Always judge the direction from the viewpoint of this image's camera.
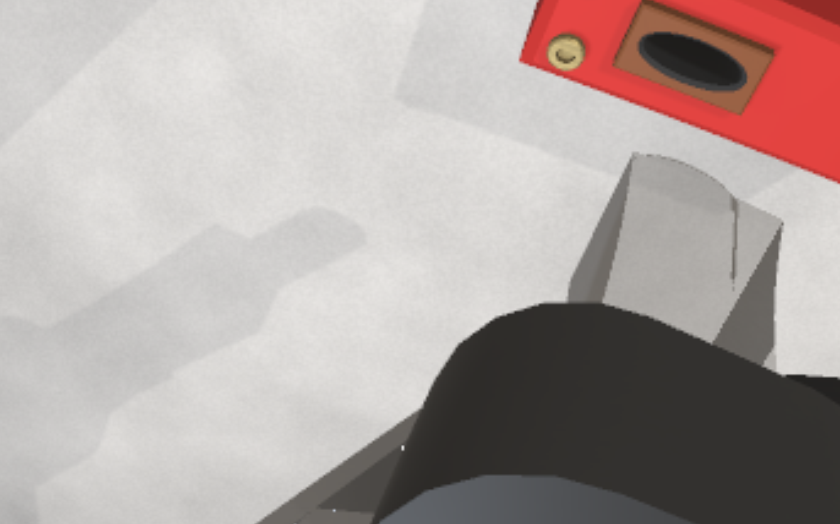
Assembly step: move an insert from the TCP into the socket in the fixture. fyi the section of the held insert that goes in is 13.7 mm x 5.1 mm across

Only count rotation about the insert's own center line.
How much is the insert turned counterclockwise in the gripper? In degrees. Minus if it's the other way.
-23
